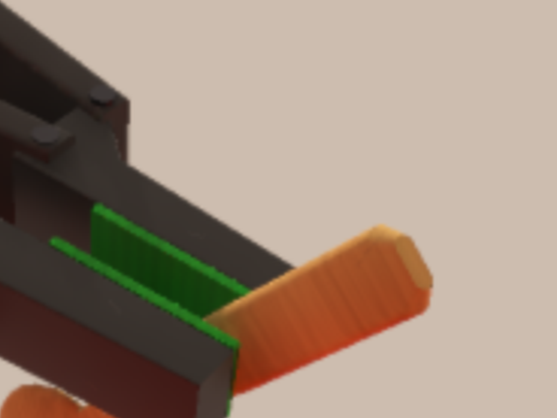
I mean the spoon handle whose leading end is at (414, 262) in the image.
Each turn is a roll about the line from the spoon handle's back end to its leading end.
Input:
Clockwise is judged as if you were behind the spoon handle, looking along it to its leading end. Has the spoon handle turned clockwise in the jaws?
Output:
no
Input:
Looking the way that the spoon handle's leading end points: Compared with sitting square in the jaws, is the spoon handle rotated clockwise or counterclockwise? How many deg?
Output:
counterclockwise, 15°
